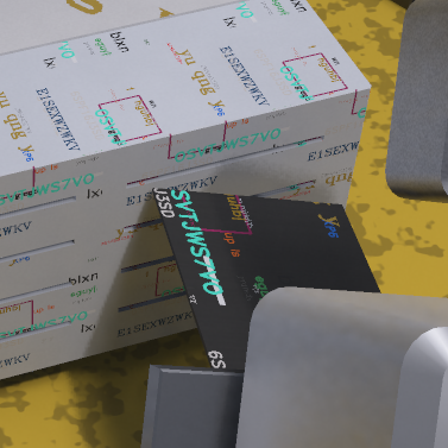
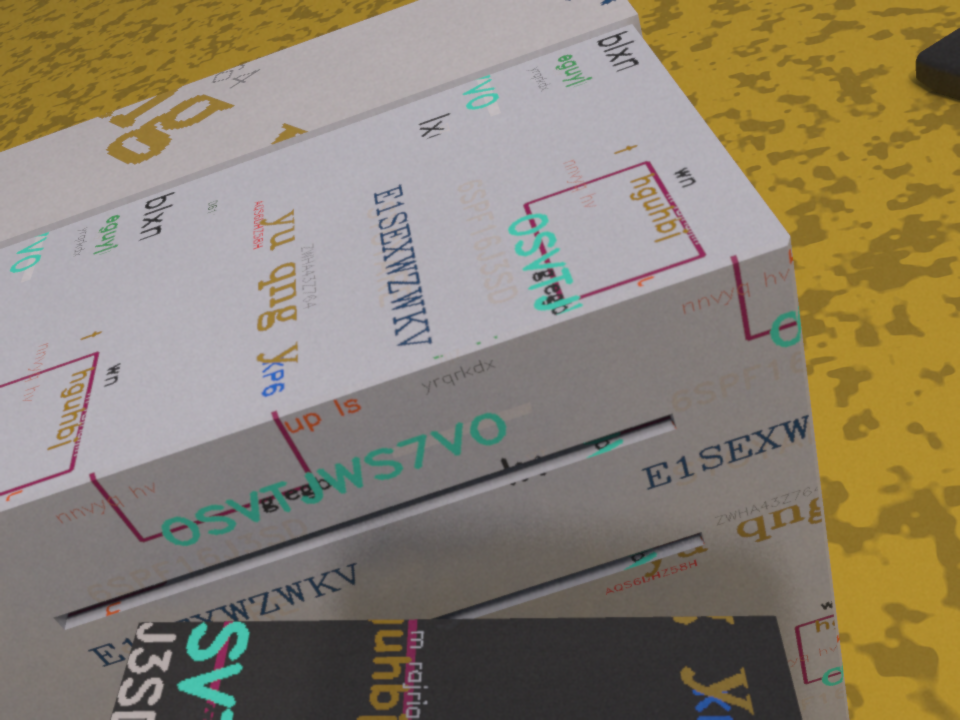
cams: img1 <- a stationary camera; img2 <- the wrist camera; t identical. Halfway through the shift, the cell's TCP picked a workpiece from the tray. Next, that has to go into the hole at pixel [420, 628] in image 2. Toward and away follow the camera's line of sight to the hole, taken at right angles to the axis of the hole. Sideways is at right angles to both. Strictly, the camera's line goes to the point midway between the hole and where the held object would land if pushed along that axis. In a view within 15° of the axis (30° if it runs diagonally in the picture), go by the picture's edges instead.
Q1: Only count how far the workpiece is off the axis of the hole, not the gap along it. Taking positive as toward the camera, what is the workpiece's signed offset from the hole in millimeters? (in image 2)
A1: +7.3 mm
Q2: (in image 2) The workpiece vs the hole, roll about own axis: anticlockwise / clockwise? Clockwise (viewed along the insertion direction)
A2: Clockwise
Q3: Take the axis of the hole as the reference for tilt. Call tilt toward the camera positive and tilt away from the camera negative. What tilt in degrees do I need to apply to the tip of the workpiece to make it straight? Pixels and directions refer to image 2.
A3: -2°
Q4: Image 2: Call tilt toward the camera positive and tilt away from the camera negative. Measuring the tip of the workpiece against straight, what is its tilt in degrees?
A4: +2°
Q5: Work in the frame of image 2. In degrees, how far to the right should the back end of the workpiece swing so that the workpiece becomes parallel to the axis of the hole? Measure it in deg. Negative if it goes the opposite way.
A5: 9
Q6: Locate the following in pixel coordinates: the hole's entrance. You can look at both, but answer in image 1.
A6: [220, 205]
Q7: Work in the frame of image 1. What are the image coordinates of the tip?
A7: [248, 196]
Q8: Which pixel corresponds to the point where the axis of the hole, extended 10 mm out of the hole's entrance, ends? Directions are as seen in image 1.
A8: [236, 230]
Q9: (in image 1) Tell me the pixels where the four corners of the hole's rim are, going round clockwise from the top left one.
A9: [125, 226], [314, 179], [313, 185], [125, 231]
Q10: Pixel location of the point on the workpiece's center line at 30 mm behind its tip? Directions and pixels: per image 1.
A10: [280, 279]
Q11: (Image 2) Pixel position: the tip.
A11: [456, 620]
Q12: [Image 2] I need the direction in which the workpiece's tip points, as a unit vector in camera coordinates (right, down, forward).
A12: [0.00, -0.66, 0.76]
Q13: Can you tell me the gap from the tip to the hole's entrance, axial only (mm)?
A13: 5.3 mm
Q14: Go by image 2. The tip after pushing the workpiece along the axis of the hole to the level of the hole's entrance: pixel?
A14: [448, 572]
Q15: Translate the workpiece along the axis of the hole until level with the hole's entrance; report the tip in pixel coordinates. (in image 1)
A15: [239, 183]
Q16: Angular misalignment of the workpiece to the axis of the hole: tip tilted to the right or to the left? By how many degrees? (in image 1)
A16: Right, 8 degrees
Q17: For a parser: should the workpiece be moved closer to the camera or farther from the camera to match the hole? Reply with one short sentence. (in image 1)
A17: It should be moved farther from the camera.
